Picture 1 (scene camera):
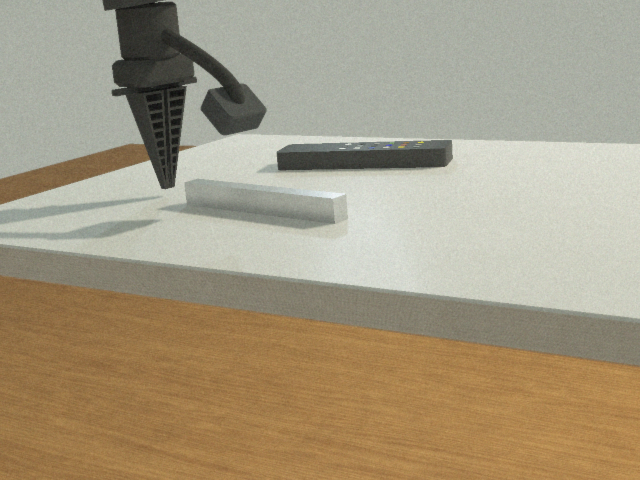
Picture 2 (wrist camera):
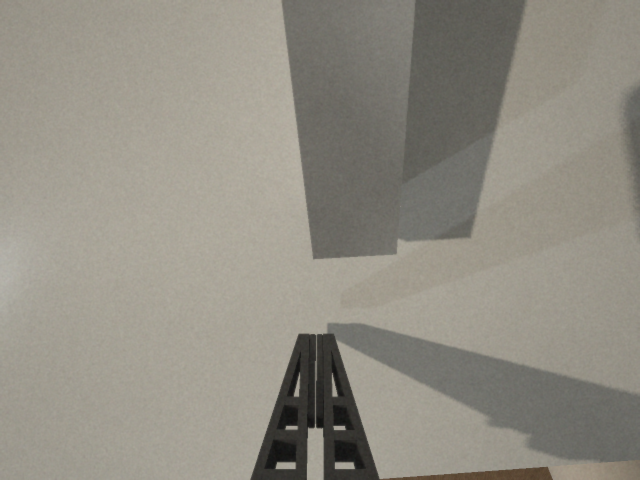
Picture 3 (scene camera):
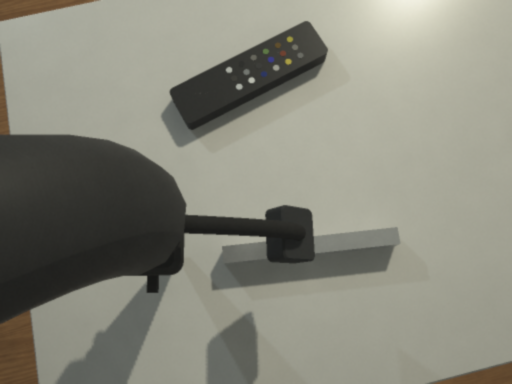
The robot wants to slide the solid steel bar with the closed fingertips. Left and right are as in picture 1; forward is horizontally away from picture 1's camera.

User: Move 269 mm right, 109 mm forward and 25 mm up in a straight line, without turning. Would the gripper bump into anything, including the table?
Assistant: No.
